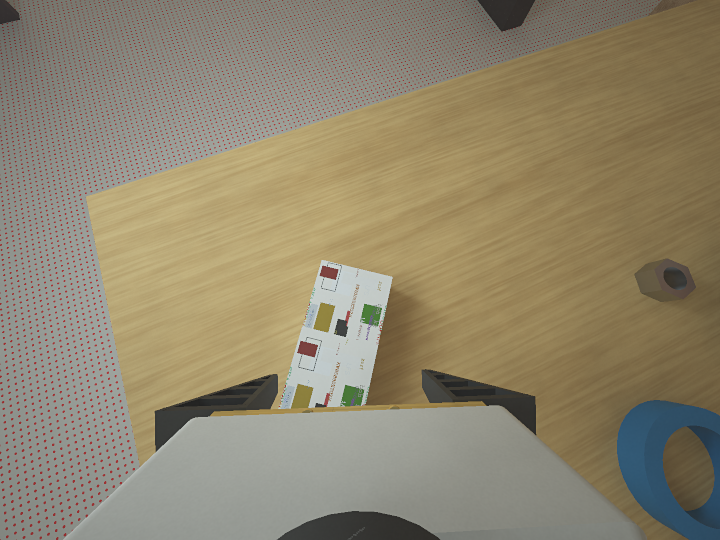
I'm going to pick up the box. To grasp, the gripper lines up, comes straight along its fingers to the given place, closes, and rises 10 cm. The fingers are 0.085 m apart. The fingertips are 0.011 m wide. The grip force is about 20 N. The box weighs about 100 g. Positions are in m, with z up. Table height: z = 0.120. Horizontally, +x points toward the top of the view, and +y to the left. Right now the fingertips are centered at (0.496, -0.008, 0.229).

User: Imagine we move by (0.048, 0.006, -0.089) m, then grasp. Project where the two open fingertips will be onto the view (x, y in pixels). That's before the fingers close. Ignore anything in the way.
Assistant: (300, 314) and (388, 312)

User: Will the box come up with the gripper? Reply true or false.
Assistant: true

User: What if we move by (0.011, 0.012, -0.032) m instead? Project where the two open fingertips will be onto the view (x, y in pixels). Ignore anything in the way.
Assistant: (274, 359) and (392, 356)

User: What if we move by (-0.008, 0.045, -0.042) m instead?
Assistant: (230, 386) and (347, 382)

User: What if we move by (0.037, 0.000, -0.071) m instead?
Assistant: (302, 325) and (398, 323)

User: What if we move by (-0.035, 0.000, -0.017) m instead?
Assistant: (280, 439) and (417, 433)
